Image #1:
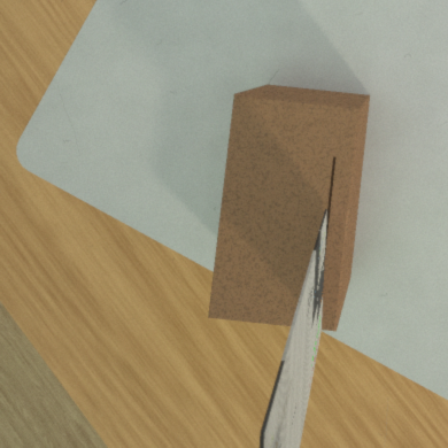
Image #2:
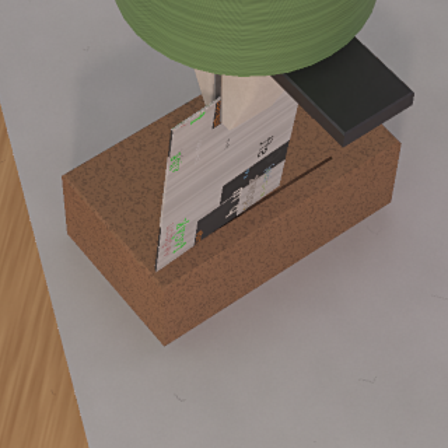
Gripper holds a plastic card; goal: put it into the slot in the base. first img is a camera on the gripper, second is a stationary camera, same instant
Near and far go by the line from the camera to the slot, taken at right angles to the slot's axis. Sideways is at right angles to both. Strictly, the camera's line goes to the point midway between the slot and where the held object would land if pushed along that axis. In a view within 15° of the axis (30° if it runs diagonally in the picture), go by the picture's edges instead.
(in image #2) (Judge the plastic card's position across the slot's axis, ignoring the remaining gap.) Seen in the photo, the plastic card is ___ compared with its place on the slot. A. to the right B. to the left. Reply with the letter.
B
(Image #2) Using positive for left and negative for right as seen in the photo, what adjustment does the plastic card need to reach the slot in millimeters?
-17 mm
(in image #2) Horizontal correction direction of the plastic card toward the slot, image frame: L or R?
R
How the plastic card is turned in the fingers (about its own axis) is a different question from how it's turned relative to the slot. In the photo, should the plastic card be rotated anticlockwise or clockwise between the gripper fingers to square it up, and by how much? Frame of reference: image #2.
It should be rotated 3° clockwise between the fingers.
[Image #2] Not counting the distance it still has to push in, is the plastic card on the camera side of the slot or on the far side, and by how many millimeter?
On the camera side, 15 mm.
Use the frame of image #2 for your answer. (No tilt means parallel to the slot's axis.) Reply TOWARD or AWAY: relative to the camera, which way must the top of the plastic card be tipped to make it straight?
AWAY
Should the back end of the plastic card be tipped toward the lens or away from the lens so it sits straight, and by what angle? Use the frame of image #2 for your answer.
Away from the lens, 5°
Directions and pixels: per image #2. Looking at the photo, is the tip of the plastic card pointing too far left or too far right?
It's pointing too far left.
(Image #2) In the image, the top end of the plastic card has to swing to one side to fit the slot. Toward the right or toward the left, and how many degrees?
Toward the left, 4°
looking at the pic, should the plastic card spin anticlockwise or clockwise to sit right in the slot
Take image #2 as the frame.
clockwise
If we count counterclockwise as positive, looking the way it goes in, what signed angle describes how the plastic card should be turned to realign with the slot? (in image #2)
-3°
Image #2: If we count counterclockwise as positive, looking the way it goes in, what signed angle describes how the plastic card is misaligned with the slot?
3°
